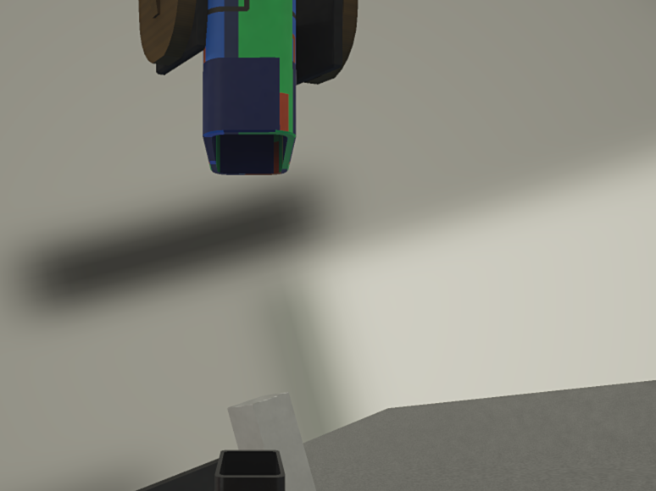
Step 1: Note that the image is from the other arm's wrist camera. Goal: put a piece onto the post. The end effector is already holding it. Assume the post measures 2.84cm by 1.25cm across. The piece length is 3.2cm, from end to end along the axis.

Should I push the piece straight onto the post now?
Yes. It's lined up and straight, so slide it straight on.
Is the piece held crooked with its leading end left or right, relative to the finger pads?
Left
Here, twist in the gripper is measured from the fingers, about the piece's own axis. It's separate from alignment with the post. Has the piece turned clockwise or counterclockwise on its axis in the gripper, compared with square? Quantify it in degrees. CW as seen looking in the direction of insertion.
Clockwise, 27 degrees
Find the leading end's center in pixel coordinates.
[249, 156]
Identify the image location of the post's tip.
[250, 462]
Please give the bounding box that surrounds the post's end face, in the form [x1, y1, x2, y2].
[214, 449, 285, 477]
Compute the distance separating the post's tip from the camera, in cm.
13.7 cm
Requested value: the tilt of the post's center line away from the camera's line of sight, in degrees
79 degrees
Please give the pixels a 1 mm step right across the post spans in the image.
5.1
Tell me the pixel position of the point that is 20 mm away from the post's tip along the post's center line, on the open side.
[250, 359]
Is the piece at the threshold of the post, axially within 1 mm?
No
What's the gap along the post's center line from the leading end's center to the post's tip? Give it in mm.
60.3 mm
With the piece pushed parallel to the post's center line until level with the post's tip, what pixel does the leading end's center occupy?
[249, 461]
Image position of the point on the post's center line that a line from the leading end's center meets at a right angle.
[250, 155]
